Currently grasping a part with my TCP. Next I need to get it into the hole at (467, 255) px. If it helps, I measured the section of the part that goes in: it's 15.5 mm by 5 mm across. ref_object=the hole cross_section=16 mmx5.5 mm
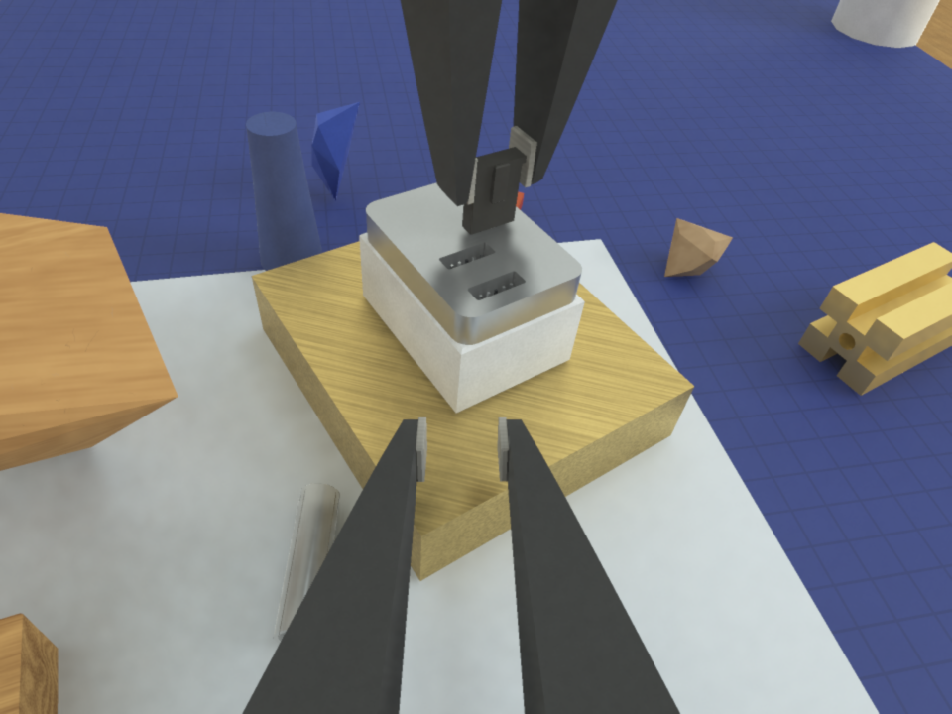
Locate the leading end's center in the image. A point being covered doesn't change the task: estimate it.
(488, 224)

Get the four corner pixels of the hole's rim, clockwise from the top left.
(437, 258), (485, 241), (496, 252), (448, 269)

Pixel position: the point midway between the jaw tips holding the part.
(490, 187)

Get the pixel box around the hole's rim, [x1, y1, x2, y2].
[437, 241, 496, 269]

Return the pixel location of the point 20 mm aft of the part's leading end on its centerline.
(494, 163)

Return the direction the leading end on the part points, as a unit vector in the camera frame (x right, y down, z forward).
[-0.08, 0.68, 0.73]

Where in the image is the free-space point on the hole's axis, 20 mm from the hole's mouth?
(472, 194)

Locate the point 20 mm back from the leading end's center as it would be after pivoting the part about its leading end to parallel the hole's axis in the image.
(494, 163)

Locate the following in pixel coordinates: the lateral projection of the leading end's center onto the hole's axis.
(467, 251)

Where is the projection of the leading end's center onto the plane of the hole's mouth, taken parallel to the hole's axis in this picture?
(487, 227)

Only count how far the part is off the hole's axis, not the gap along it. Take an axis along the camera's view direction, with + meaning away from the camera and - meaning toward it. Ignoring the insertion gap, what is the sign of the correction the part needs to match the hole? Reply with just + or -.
-

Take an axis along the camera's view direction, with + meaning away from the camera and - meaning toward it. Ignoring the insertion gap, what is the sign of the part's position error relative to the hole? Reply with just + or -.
+

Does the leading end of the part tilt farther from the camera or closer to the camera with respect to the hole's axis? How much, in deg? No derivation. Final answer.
0°
